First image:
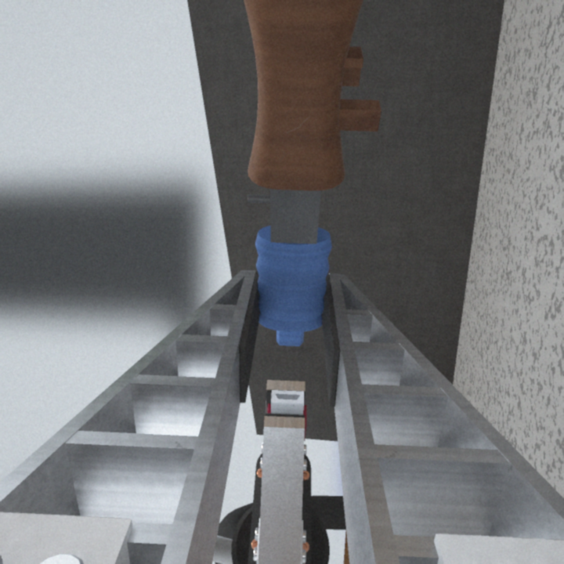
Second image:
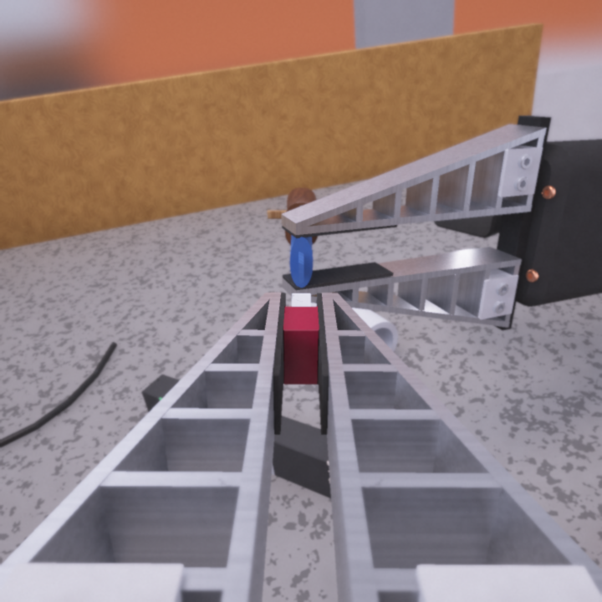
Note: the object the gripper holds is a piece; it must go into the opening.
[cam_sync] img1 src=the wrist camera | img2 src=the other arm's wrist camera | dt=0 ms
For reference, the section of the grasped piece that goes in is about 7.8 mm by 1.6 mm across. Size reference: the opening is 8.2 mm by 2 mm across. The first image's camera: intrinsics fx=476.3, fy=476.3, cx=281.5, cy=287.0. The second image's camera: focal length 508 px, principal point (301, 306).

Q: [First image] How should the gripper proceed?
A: It's lined up and straight, so guide it straight in.
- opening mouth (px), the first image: (287, 396)
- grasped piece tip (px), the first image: (289, 343)
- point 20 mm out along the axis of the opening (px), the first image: (289, 362)
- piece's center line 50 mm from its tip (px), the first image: (295, 202)
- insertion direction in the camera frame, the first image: [-0.01, 0.69, 0.73]
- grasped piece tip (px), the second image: (301, 273)
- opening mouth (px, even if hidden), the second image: (301, 312)
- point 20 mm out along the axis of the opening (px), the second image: (301, 284)
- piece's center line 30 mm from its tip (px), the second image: (301, 245)
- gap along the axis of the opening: 0.0296 m
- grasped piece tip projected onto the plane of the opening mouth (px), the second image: (301, 312)
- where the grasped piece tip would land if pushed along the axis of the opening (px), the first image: (287, 396)
